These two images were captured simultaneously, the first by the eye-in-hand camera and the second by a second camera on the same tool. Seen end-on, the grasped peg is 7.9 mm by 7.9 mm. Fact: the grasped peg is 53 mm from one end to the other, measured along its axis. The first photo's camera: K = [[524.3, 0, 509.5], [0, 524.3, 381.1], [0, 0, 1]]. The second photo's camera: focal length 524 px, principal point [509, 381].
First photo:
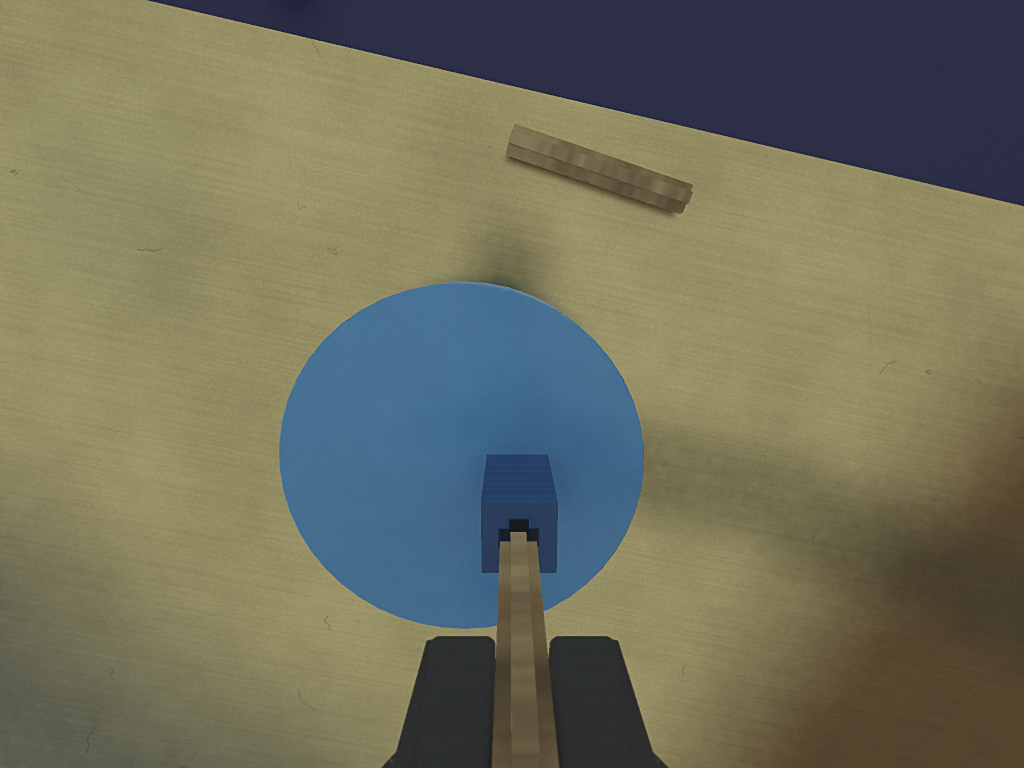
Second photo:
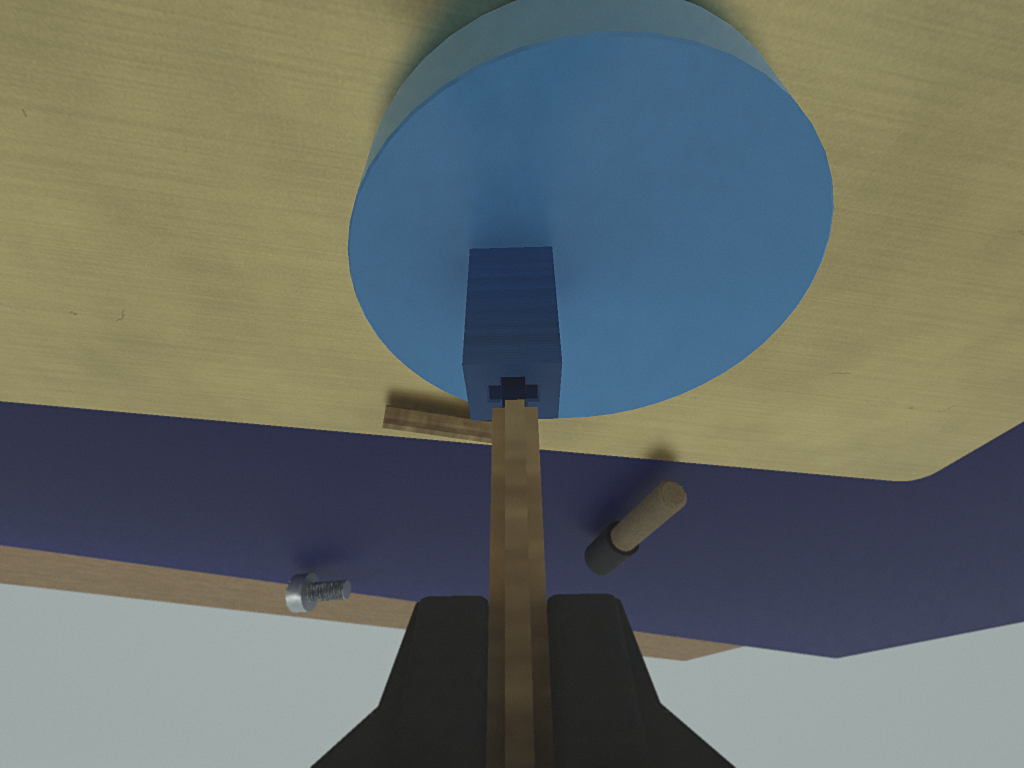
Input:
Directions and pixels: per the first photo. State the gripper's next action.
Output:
It's lined up and straight, so push it straight in.
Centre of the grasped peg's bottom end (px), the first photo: [518, 548]
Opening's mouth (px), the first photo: [519, 538]
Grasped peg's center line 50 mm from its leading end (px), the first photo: [524, 759]
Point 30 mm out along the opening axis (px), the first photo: [522, 627]
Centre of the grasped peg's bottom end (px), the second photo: [515, 412]
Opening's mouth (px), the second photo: [513, 393]
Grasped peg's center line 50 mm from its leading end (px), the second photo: [520, 757]
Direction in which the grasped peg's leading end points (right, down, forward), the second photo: [-0.01, -0.79, 0.61]
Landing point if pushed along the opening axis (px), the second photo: [514, 393]
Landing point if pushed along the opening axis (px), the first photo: [518, 538]
